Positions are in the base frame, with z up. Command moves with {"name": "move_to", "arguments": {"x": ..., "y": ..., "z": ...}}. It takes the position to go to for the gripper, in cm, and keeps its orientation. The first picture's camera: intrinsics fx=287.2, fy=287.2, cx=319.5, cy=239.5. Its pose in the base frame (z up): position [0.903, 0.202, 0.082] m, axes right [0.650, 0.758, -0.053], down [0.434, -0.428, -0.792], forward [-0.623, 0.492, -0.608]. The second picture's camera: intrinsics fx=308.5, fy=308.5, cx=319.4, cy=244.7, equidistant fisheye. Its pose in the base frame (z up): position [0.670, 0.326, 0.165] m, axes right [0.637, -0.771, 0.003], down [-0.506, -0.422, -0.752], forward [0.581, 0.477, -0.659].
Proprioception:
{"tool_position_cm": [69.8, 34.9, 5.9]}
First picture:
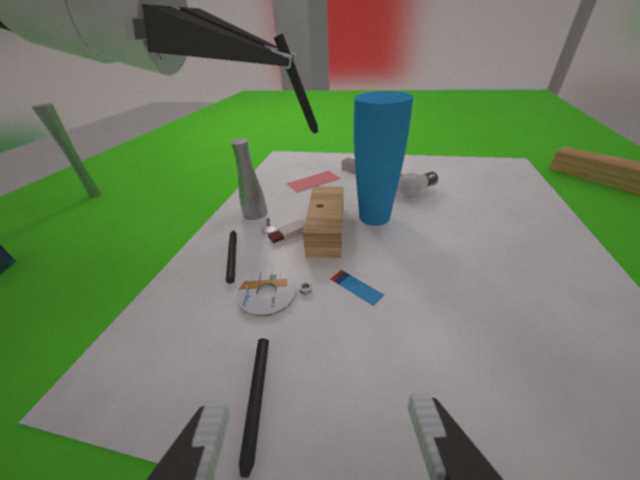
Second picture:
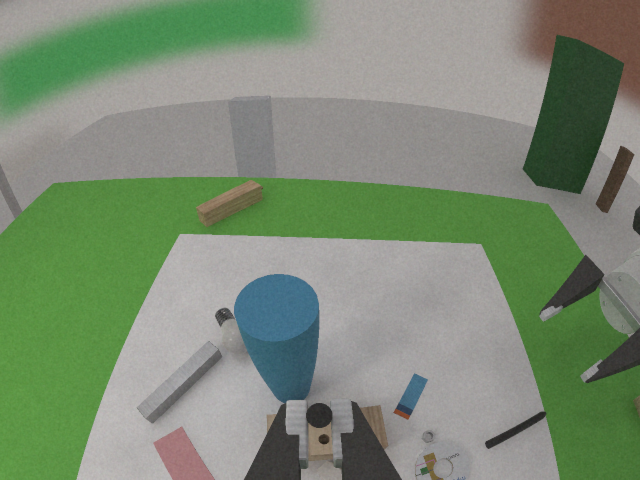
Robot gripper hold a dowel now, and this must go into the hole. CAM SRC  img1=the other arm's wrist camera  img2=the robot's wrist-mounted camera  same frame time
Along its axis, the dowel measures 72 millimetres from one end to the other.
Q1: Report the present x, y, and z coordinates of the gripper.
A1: [69.8, 34.9, 5.9]
